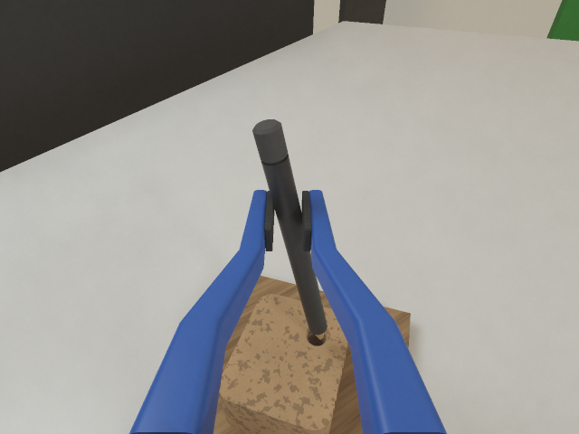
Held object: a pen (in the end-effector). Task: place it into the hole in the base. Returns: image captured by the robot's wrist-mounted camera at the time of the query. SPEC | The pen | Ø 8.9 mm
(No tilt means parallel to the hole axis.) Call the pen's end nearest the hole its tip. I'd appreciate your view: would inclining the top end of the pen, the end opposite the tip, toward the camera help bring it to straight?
No

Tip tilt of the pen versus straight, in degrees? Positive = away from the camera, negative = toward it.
+2.0°

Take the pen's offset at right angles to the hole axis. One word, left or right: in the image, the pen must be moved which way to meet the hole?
left

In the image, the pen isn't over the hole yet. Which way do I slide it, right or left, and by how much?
Left, 2.5 mm

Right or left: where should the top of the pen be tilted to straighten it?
right

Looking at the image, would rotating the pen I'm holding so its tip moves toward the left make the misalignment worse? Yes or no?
No

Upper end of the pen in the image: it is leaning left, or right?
left

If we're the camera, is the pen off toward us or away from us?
toward us
